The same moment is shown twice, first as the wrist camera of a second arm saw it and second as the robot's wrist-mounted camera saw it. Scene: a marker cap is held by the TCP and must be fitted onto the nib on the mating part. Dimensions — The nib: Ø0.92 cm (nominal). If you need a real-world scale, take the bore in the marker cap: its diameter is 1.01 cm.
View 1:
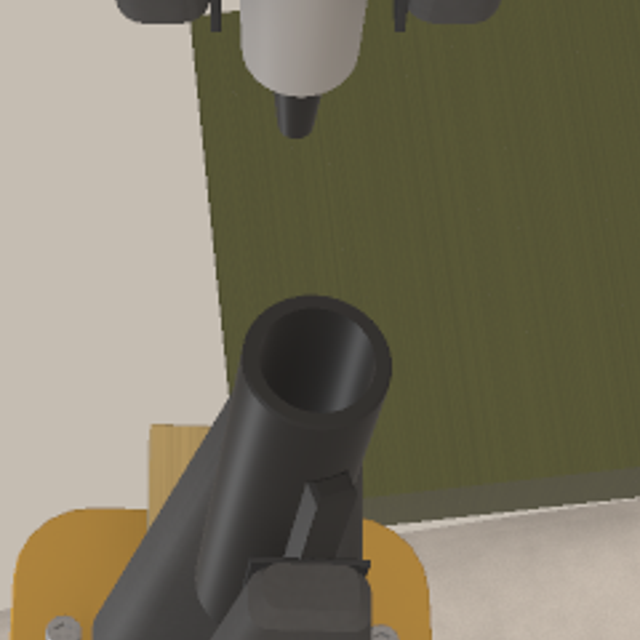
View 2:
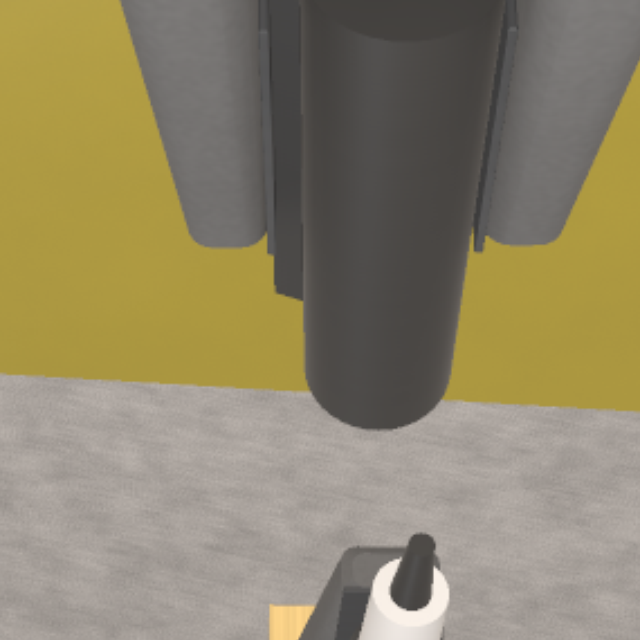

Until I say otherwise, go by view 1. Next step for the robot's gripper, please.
Swing the marker cap's rear end 5° right and 4° to the far side, pivoting on its leading end. Shift the marker cap 3.2 mm left and 6.8 mm to the far side. Then guide it straight on.
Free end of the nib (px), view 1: [295, 123]
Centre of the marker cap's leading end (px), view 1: [317, 359]
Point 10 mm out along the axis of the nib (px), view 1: [291, 187]
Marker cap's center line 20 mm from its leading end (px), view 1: [290, 457]
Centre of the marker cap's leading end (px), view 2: [377, 367]
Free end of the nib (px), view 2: [421, 544]
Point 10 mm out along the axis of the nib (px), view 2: [433, 495]
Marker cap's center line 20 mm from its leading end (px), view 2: [385, 242]
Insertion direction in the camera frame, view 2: [-0.03, 0.56, 0.83]
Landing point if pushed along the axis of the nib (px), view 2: [352, 520]
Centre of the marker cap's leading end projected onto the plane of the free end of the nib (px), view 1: [332, 205]
